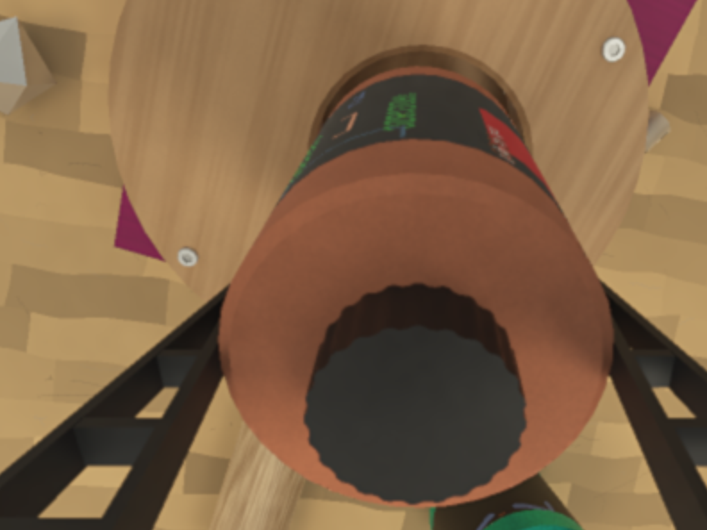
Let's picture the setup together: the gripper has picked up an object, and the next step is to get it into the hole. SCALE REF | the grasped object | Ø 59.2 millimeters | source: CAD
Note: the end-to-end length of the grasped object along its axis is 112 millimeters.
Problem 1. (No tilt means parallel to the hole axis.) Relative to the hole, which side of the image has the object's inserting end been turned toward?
Right

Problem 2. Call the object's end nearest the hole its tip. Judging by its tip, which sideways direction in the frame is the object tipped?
Right

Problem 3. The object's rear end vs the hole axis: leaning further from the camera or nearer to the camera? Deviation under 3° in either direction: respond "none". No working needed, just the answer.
nearer

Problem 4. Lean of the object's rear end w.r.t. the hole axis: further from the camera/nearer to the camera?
nearer

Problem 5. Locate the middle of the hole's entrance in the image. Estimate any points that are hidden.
(421, 164)

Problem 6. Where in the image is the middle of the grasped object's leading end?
(419, 175)

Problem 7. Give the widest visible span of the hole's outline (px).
212

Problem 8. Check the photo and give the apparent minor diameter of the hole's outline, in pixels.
203

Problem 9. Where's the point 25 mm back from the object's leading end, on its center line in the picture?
(419, 204)

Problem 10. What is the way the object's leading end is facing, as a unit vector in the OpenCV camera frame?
[0.00, -0.48, 0.88]

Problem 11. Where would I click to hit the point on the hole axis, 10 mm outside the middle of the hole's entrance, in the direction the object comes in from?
(422, 176)

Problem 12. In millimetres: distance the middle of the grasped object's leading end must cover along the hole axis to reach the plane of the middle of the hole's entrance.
10.2 mm

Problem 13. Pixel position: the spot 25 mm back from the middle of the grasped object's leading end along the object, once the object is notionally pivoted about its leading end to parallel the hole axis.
(423, 211)

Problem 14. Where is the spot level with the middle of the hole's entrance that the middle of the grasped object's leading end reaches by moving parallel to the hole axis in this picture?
(418, 162)
